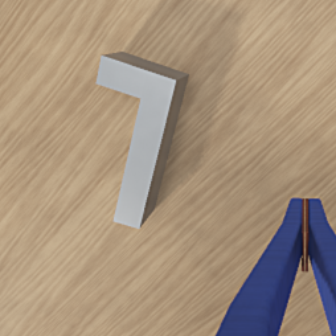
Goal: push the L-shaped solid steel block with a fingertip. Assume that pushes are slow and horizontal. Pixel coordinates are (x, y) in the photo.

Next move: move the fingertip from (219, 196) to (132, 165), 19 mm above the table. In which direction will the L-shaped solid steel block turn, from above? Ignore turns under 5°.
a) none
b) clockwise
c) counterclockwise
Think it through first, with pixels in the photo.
In the photo, it goes mostly left.
The center of mass is at (147, 133). Projected to the push's height, it's at (143, 136).
The push's line passes below the center of mass.
Pushing left, below the center of mass, turns it clockwise.
Answer: b
